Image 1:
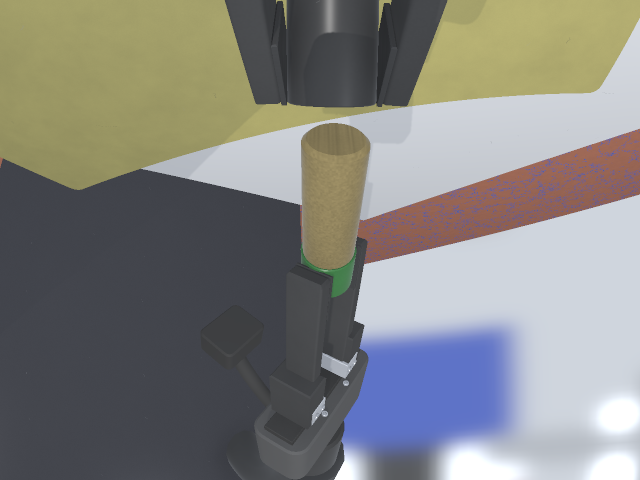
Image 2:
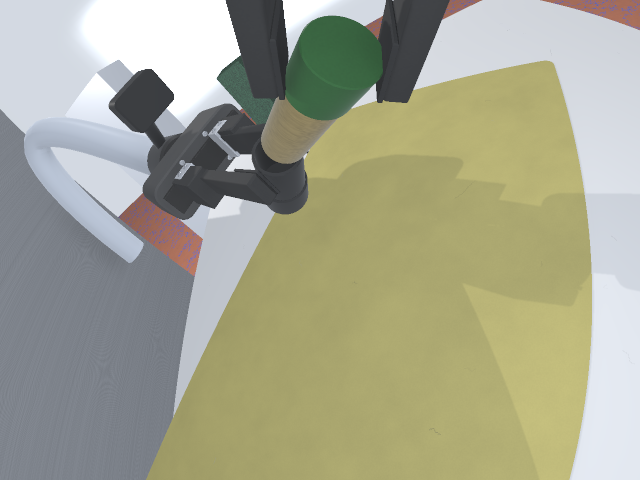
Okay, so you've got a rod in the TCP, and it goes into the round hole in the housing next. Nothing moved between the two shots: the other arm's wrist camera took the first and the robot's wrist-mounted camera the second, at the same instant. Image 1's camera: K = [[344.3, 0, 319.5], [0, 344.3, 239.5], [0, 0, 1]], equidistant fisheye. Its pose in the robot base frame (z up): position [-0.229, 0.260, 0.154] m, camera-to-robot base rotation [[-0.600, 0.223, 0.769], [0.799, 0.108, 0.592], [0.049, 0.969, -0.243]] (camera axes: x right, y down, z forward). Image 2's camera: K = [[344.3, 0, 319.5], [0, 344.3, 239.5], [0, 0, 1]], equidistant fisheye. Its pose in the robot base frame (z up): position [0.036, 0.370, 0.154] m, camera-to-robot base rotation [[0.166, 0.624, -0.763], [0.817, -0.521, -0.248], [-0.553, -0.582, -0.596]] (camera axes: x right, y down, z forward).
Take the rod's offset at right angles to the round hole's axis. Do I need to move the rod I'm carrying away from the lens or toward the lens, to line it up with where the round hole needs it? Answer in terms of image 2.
I need to move it away from the lens.
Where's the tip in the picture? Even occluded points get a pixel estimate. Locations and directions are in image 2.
(284, 141)
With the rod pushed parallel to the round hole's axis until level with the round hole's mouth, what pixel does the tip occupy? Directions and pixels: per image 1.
(336, 100)
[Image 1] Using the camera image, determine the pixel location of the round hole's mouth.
(331, 102)
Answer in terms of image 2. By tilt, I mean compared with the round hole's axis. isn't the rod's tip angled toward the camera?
no
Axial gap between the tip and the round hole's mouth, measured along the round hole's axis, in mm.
15 mm
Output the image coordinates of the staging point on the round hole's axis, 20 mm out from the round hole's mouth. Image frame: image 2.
(273, 134)
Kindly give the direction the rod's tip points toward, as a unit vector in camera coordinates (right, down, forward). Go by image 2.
[-0.29, 0.05, 0.96]
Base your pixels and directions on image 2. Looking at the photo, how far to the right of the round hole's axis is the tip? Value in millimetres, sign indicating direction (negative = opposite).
6
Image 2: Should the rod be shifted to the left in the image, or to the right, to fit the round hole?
It should be shifted to the left.
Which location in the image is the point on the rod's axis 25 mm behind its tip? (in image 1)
(332, 186)
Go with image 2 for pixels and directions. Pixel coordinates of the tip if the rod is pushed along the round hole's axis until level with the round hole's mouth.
(286, 154)
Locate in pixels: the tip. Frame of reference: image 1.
(336, 138)
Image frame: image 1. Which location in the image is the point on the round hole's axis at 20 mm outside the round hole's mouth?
(331, 155)
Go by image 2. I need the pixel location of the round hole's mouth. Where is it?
(276, 152)
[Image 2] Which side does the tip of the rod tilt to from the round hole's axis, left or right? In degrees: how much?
left, 14°
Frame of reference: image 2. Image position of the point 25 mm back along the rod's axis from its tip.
(294, 125)
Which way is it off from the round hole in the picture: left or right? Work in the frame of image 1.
Right
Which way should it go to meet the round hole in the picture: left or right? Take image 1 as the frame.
Left
